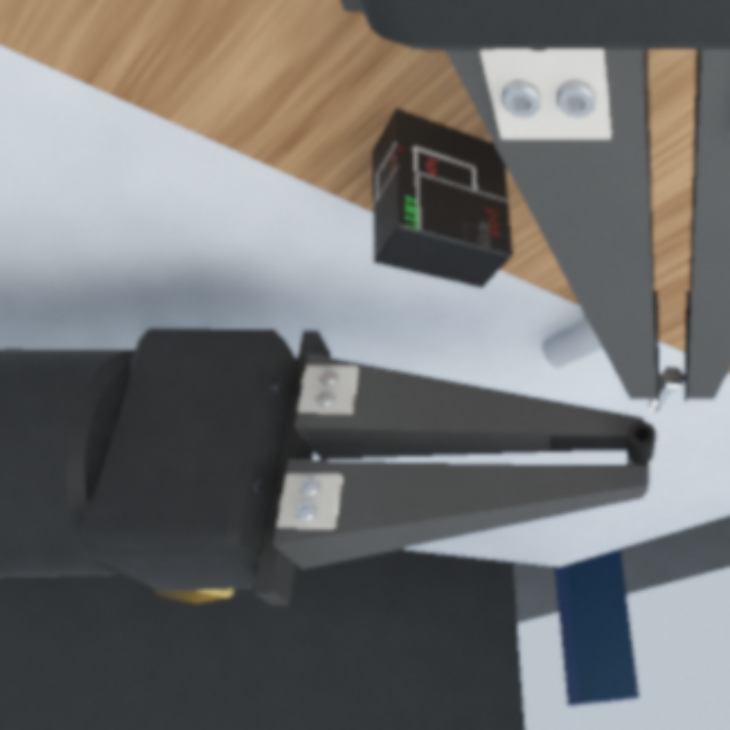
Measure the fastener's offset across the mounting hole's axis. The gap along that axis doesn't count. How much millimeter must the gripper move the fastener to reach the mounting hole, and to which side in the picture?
2.6 mm to the left
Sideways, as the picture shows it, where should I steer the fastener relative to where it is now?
Further left
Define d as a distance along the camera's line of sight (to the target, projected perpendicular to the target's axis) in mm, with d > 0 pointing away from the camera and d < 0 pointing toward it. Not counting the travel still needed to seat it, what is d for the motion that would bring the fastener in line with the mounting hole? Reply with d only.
2.1
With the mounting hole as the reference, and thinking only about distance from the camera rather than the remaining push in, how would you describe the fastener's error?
Closer to the camera than the target
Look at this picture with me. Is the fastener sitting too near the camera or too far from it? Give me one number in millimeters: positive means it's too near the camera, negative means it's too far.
+2.1 mm
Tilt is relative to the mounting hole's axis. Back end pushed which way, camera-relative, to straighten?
Away from the camera.
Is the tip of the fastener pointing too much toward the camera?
No
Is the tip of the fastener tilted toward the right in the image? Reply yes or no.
no
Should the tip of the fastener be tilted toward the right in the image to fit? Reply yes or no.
yes
